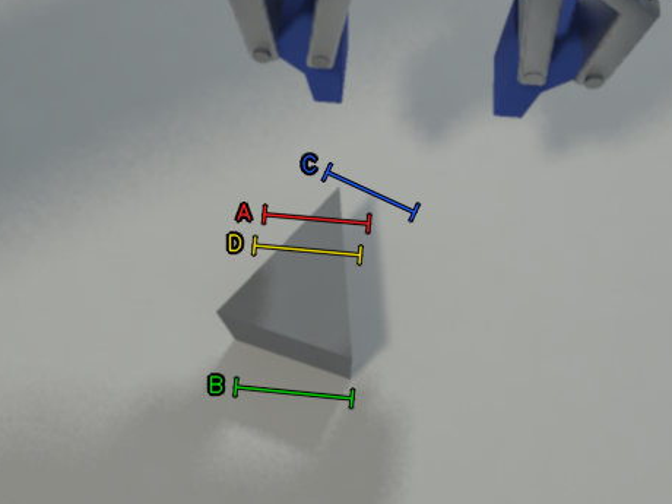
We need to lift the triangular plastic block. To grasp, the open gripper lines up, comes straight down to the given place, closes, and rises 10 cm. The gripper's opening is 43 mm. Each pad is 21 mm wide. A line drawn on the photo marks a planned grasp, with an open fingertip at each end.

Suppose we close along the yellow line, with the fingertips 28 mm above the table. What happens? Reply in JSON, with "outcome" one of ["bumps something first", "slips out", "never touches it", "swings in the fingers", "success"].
{"outcome": "success"}
